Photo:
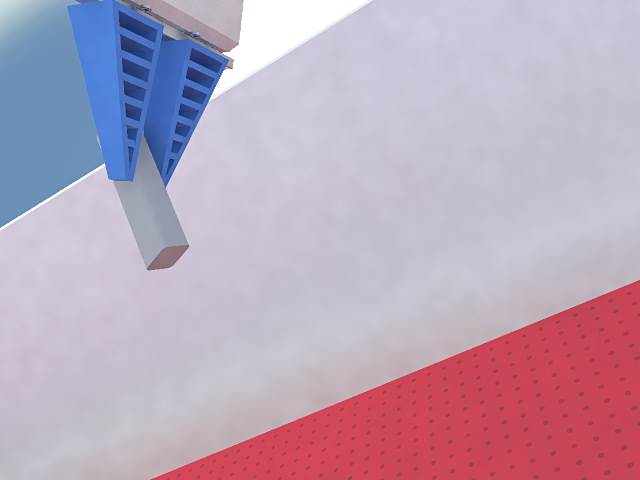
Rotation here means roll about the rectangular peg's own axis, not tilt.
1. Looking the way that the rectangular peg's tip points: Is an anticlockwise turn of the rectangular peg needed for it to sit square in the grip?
yes
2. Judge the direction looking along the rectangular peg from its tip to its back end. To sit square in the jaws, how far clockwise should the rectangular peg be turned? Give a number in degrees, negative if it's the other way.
+19
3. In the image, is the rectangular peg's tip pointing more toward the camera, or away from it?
toward
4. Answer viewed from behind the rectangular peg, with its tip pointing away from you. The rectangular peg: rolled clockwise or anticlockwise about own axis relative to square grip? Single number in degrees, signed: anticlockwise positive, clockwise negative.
-19
